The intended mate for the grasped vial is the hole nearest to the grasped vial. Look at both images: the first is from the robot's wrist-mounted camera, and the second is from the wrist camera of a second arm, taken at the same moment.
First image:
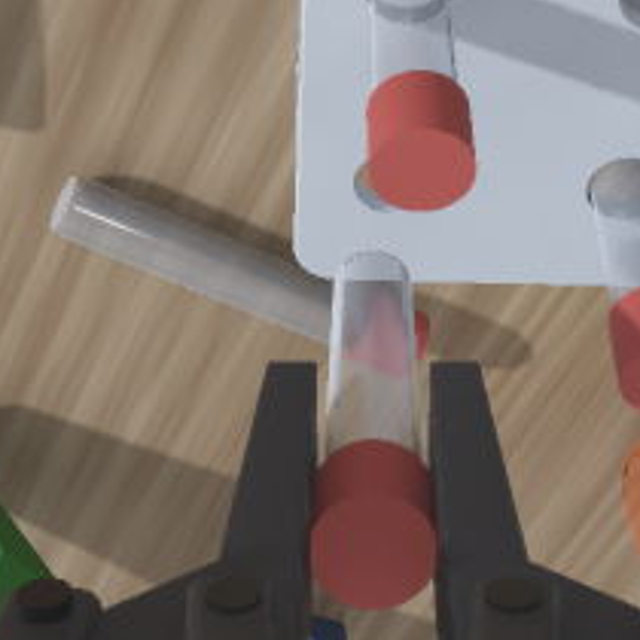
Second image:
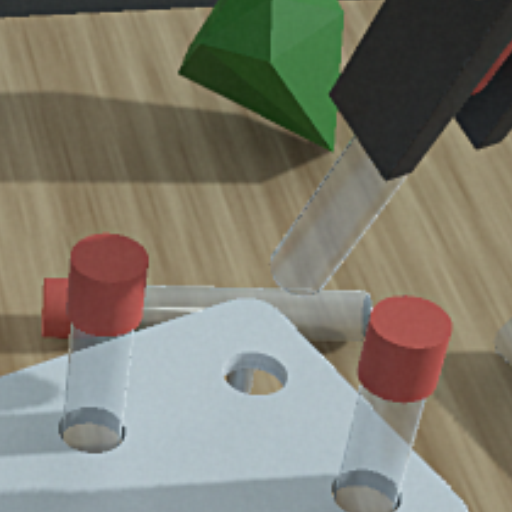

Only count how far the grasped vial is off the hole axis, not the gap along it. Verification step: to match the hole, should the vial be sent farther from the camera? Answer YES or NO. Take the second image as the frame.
NO

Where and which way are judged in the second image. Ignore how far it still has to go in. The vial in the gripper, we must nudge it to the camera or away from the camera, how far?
To the camera, 1.2 mm.

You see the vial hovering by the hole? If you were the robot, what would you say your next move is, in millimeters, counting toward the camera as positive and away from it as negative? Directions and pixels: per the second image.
+1.2 mm

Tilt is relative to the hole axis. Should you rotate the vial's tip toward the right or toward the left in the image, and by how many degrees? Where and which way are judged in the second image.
Toward the right, 16°

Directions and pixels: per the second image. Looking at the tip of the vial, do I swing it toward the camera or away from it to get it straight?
Toward

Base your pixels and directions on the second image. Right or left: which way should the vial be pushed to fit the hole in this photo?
It should be pushed to the left.

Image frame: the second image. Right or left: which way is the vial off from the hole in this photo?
It's off to the right.
